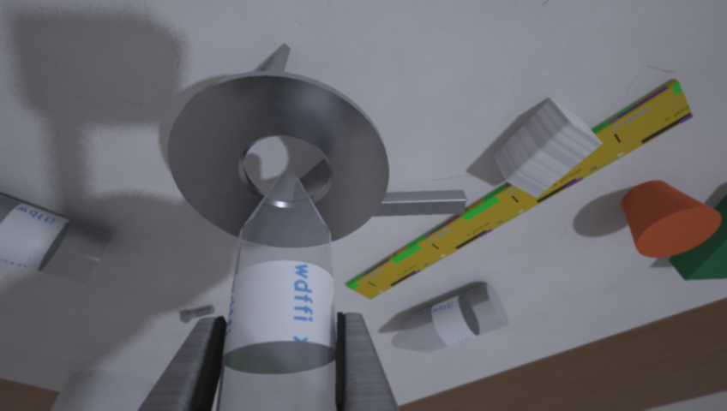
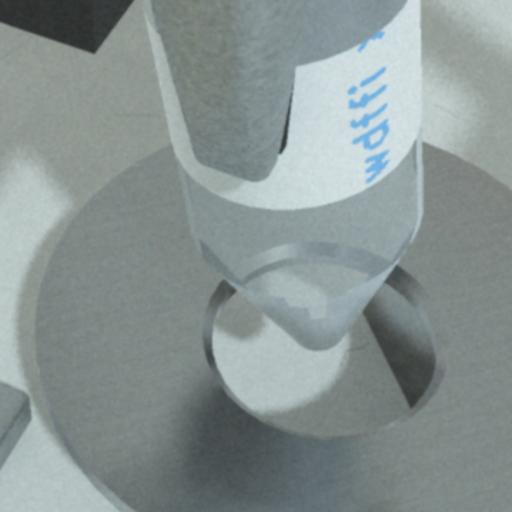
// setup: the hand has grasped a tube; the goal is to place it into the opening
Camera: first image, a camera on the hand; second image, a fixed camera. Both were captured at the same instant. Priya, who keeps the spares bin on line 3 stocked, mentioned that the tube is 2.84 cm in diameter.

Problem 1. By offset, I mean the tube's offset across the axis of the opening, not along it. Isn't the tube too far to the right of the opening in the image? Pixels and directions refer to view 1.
Yes
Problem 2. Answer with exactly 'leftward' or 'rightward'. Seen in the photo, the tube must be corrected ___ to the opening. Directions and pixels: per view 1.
leftward
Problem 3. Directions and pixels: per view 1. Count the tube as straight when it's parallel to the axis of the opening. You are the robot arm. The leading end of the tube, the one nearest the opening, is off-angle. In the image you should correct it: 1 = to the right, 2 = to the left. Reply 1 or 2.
1
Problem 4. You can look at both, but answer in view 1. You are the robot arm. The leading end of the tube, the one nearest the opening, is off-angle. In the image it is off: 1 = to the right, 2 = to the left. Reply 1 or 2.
2
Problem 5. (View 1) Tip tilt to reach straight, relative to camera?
7° away from the camera.
